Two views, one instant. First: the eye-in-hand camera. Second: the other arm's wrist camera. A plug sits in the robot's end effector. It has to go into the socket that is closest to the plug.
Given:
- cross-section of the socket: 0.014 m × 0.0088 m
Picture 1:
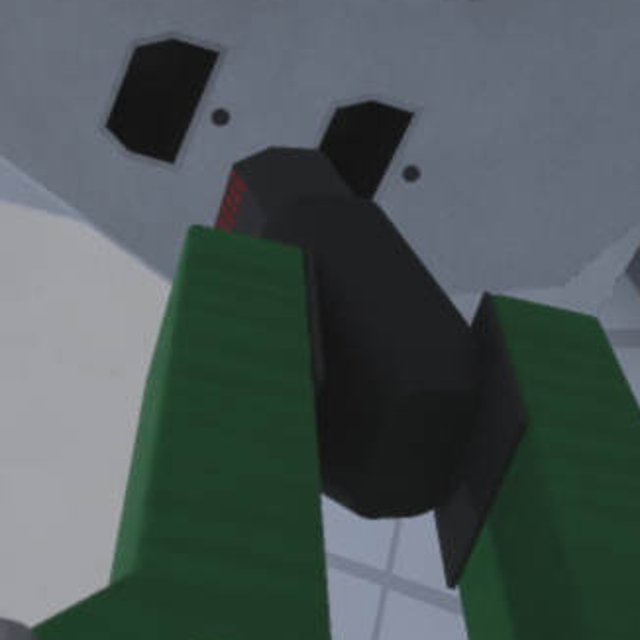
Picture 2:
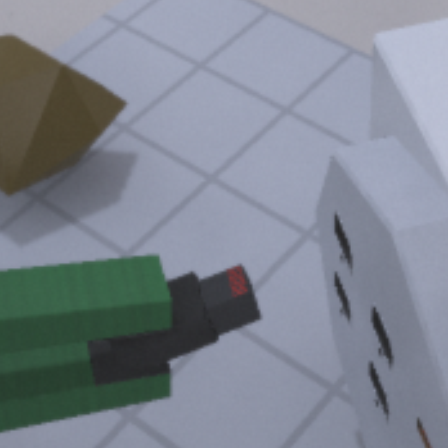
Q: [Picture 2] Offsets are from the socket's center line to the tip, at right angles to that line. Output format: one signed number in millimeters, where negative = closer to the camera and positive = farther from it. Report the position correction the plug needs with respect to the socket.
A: -3.9
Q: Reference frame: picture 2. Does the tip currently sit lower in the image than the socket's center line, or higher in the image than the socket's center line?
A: Lower
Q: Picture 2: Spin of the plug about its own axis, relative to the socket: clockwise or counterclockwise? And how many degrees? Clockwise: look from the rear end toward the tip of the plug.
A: 7 deg counterclockwise
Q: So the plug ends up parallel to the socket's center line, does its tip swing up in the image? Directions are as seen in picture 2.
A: No
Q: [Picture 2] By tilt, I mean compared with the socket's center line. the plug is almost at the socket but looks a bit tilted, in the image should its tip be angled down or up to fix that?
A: its tip should be angled down.
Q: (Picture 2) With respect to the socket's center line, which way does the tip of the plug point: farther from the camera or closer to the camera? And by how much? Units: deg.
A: 10 deg closer
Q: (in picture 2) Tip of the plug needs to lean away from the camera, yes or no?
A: Yes
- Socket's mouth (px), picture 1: (158, 98)
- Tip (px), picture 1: (259, 208)
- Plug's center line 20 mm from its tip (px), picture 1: (341, 336)
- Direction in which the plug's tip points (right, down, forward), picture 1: [-0.33, -0.58, 0.75]
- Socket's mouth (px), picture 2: (343, 240)
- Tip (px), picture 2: (250, 288)
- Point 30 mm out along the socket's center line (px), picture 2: (222, 269)
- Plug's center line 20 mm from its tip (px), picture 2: (173, 318)
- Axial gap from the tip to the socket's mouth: 24.1 mm
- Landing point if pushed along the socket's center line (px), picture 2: (345, 264)
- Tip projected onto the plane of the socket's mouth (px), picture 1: (224, 95)
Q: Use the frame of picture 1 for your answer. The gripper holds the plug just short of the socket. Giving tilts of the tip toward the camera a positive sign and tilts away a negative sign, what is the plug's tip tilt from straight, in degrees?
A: +7°
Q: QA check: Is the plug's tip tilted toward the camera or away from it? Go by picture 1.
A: The tip is tilted 7° toward the camera.
